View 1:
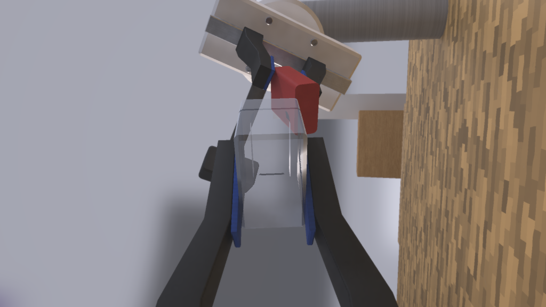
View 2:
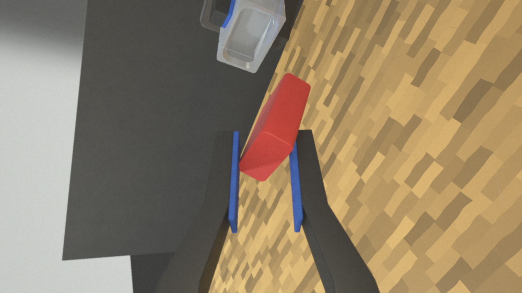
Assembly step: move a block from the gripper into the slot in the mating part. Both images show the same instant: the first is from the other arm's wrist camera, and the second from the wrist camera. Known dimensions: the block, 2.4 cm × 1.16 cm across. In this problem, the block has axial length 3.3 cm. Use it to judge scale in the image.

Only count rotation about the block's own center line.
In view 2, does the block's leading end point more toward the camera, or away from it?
away
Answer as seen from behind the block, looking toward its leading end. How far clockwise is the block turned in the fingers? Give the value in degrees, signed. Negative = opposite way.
26
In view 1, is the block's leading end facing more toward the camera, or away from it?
toward
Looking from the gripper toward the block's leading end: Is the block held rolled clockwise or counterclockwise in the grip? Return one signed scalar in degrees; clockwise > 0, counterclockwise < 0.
26
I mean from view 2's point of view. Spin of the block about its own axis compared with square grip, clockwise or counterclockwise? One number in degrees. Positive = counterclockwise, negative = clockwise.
-26
